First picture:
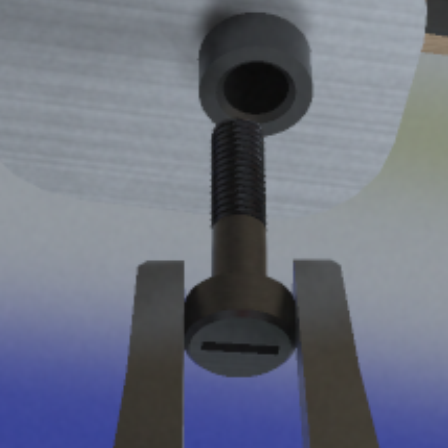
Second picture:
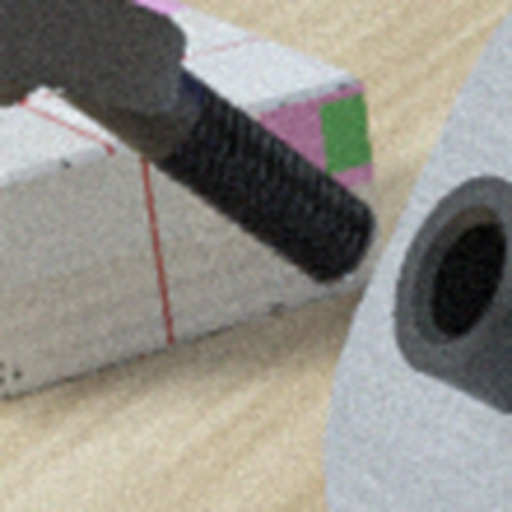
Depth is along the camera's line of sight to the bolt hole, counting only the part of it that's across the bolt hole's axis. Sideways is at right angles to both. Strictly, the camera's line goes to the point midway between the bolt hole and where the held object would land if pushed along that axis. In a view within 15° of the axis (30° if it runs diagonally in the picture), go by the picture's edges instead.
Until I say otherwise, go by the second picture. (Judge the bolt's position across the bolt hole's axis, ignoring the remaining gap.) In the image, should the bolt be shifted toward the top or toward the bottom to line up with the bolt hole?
Toward the top

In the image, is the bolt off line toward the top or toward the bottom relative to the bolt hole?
Toward the bottom

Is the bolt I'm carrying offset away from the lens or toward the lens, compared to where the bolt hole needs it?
It's offset toward the lens.

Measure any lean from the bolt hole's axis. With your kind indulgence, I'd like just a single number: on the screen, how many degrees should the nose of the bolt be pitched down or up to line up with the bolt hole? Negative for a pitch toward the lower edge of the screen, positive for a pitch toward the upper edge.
+8°
